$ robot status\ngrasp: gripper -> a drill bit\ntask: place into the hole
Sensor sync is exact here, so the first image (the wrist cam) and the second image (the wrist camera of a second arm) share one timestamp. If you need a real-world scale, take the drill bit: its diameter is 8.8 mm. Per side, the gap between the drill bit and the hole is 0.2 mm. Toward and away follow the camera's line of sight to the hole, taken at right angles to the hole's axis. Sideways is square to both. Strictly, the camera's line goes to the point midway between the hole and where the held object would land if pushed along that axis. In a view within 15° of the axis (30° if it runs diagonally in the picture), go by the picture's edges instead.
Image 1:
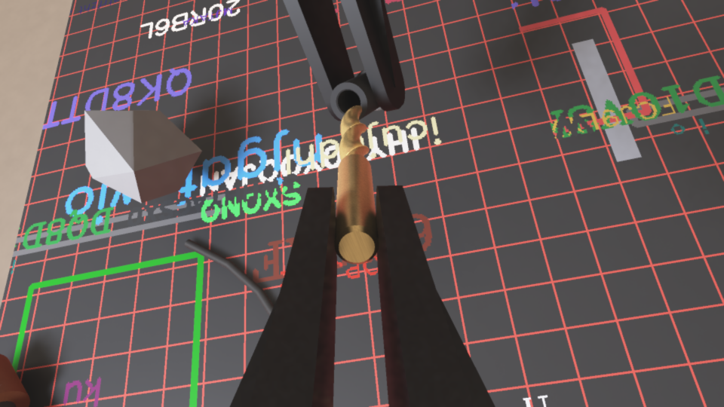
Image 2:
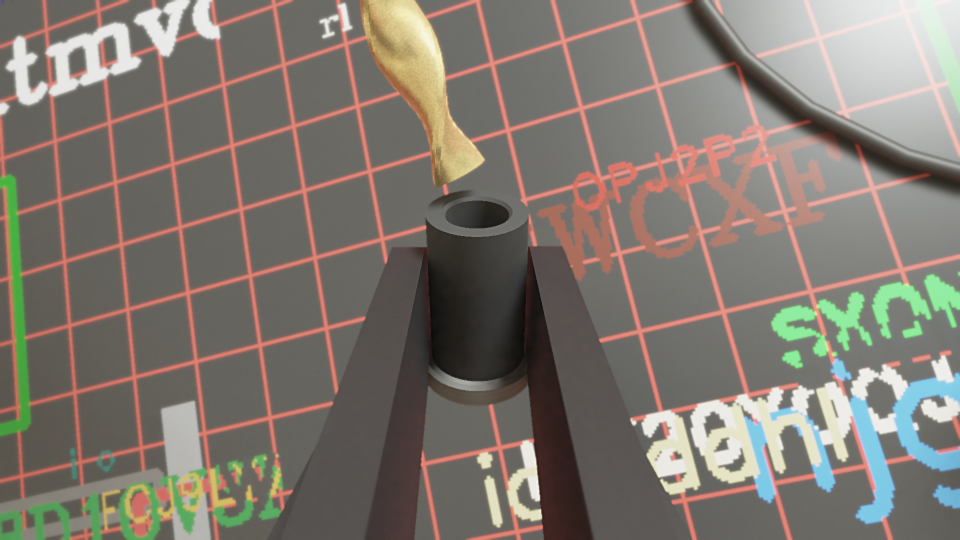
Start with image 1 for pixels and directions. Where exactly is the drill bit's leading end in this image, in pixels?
[353, 115]

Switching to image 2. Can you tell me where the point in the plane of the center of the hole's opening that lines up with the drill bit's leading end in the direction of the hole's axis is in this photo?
[460, 198]

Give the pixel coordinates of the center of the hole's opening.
[477, 211]

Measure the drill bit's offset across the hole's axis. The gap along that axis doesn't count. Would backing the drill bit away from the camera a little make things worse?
Yes

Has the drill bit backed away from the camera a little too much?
Yes

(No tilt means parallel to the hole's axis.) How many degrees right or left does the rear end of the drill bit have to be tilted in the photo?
22.3° right.

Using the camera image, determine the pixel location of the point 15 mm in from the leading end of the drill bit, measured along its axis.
[416, 73]

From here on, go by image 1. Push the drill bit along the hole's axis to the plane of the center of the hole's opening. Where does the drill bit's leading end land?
[357, 112]

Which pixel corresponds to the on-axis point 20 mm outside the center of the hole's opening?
[324, 115]

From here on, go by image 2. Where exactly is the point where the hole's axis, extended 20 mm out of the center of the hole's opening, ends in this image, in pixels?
[476, 70]

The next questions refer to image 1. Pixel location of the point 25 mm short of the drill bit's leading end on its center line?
[353, 136]

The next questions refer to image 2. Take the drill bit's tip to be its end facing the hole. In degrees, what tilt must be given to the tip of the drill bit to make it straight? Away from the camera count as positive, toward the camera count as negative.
+8.4°

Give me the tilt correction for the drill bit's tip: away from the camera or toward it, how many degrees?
Away from the camera, 8.4°

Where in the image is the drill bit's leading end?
[459, 173]

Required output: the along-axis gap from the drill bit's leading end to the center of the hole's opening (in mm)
4.1

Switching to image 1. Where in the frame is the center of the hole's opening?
[348, 102]

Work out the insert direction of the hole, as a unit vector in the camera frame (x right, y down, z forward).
[0.38, -0.37, 0.84]

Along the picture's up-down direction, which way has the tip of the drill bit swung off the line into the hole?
Upward

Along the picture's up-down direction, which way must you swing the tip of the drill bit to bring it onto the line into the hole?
Downward

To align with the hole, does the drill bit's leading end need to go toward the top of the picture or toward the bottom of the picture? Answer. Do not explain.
Up

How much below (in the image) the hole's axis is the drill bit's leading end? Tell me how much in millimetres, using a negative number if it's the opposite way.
4.8
